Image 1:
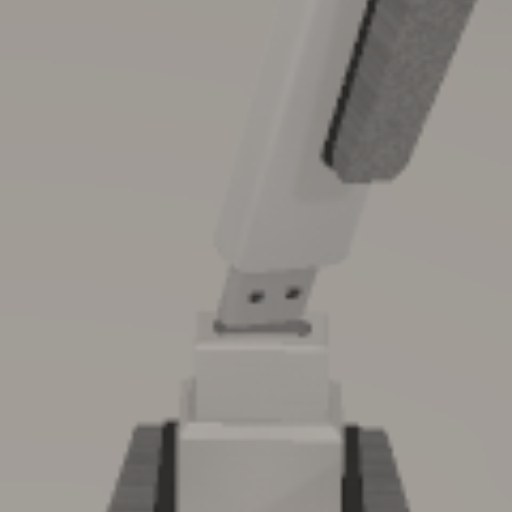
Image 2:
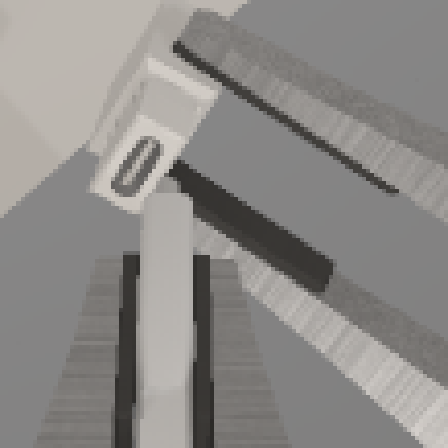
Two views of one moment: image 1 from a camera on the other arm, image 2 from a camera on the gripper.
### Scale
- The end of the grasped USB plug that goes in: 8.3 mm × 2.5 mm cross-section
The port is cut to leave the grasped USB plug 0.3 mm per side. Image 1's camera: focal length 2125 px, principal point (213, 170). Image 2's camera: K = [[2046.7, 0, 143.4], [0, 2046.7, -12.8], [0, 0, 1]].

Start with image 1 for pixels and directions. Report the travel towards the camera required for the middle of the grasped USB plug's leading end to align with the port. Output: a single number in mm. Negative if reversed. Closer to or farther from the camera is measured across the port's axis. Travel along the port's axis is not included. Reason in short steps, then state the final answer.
Image 1: tip at (259, 316), port at (262, 327)
Image 2: tip at (167, 212), port at (137, 167)
Let g be the gap along the axis, d the offset away from image 1's camera, and s the offset to the right in image 1
s ≈ -0.2 mm
In image 1 it looks 1.0 mm out along the axis: 0.84 g + 0.55 d = 1.0
In image 2 it looks 4.5 mm across the axis (right is positive): -0.98 d + 0.21 s = 4.5
Solving: g = 4.2 mm, d = -4.6 mm
So: -4.6

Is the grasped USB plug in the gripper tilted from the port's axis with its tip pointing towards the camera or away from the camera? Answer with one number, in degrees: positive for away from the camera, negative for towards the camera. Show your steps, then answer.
If it were straight, the grasped USB plug would be seen about 57° from end-on
It's seen about 54° from end-on
Its rear end leans 57 - 54 = 3° towards the camera, so its tip points away from the camera
So: 3

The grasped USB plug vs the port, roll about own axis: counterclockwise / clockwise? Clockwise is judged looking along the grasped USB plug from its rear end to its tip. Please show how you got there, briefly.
Across its tip, its midline runs from (218, 321) to (300, 311)
Matched to the port, that would run from (213, 306) to (305, 325)
So it's rolled about 28° counterclockwise
So: counterclockwise

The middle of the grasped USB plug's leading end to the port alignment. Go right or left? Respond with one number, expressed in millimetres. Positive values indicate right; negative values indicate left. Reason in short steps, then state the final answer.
Tip at (259, 316), port at (262, 327)
Gap along the axis ≈ 4.2 mm
Pushed straight in, it lands at (259, 357)
Its miss has a component of 2.7 px left
Scale that way ≈ 11.33 px/mm
Offset = 2.7 / 11.33 = 0.2 mm
So: 0.2

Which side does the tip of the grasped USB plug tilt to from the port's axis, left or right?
left

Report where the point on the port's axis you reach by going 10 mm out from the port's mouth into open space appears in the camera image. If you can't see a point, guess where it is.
(263, 231)

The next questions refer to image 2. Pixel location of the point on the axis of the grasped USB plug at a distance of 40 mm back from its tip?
(163, 414)

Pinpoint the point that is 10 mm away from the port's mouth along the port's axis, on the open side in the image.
(119, 221)

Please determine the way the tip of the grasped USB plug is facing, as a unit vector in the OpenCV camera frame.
[0.02, -0.34, 0.94]

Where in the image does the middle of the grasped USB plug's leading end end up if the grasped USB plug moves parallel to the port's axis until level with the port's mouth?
(174, 189)

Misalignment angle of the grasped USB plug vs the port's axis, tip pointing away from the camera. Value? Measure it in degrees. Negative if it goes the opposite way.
12

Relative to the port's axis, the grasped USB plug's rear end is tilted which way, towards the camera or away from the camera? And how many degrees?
towards, 12 degrees
